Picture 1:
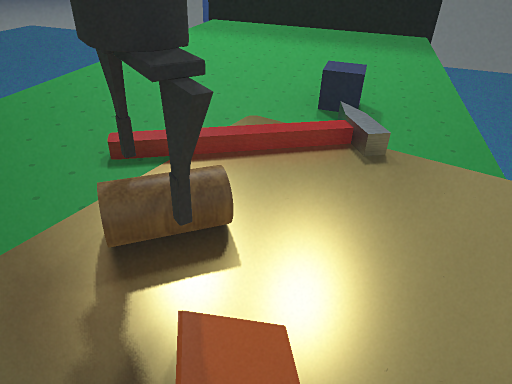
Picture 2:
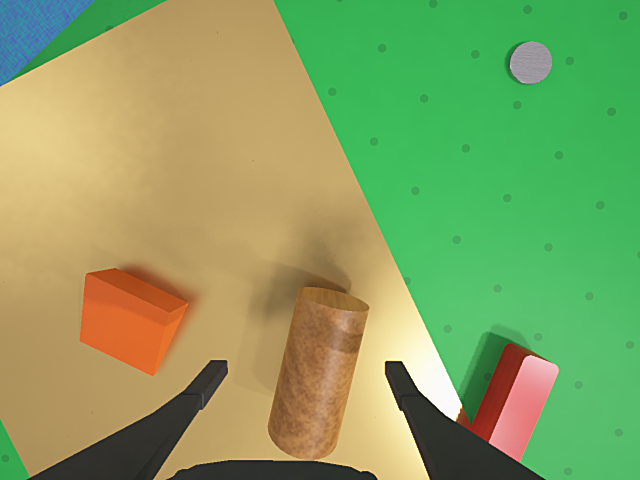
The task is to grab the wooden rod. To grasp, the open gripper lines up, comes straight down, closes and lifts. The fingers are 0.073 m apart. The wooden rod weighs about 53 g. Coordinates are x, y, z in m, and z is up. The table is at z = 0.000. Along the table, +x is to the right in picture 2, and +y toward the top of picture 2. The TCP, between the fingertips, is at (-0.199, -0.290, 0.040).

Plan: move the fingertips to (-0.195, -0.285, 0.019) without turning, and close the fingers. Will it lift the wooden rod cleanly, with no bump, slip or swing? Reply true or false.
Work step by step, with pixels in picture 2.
Open fingertips: (247, 338) and (382, 339)
Their height above the table: 0.019 m
Way in: clear.
The fingers overlap it by 0.020 m from their tips.
Width at the pads: 0.039 m
Once gripped, the pads press on it about 10° from head-on.
Weight: about 53 g
Center of mass: (318, 364), 0.014 m horizontally from the middle of where it's gripped
The pads can hold that.
Answer: true
